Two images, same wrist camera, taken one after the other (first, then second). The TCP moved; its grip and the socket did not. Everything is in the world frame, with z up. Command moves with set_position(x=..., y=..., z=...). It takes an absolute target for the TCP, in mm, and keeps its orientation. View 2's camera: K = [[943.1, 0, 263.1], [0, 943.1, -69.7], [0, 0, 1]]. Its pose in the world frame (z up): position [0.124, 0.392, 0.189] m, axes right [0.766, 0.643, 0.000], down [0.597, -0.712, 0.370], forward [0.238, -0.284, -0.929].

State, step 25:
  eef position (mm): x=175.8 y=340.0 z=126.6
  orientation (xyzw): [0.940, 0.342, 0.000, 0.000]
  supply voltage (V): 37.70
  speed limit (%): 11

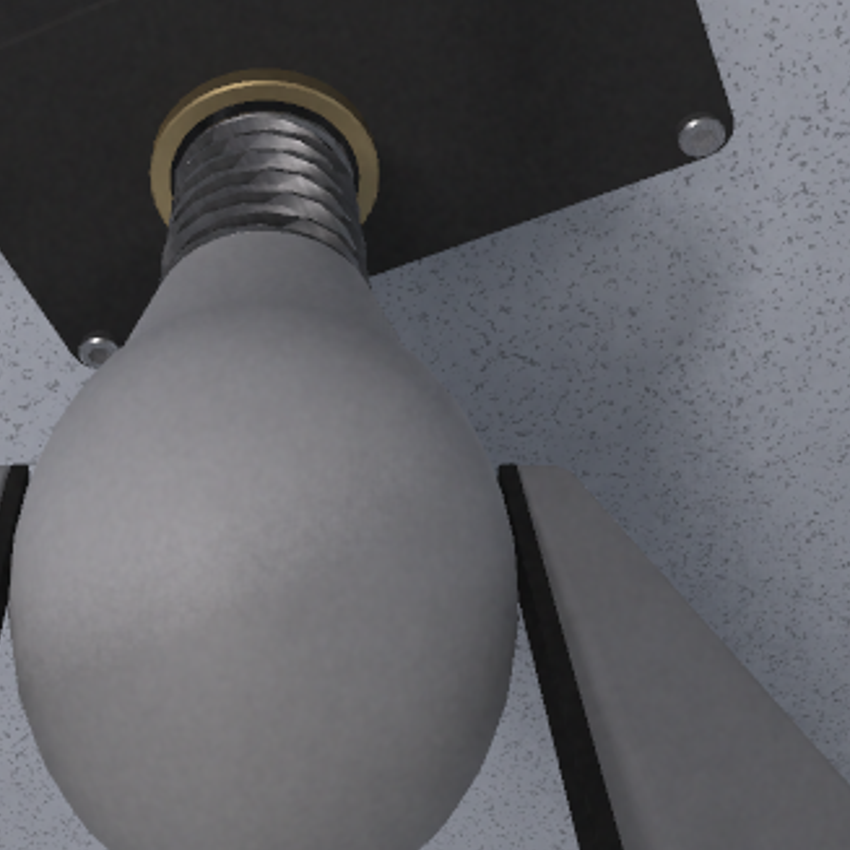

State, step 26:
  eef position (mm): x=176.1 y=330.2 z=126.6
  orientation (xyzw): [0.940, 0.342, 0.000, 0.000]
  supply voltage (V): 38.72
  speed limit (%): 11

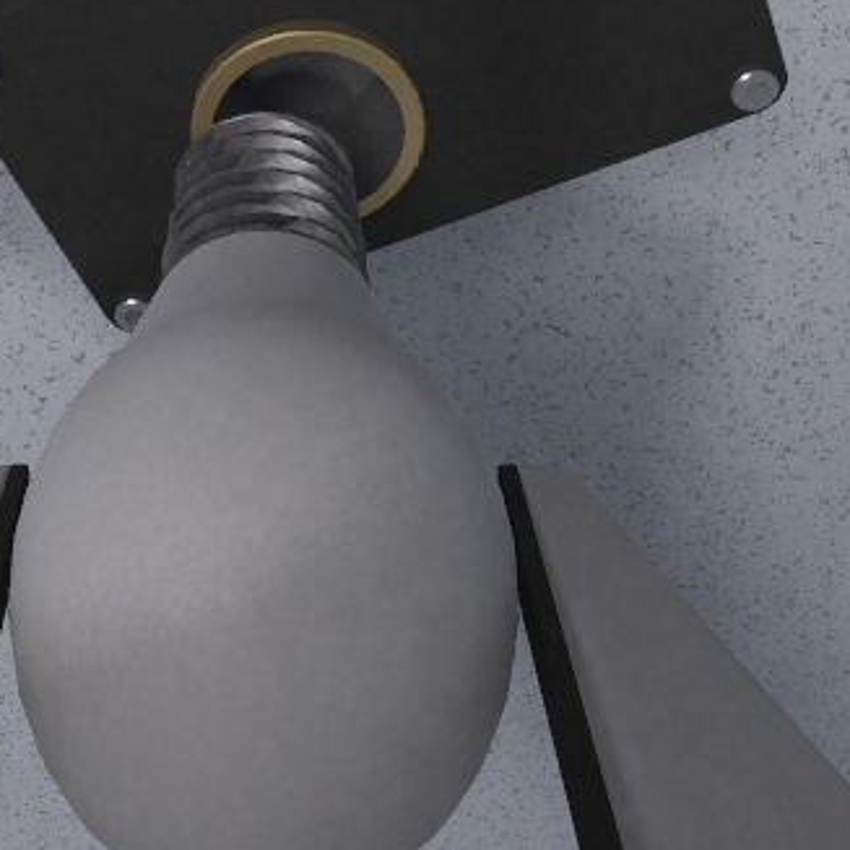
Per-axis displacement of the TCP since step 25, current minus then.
x=0.3 y=-9.8 z=0.0

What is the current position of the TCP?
x=176.1 y=330.2 z=126.6

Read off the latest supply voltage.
38.72 V
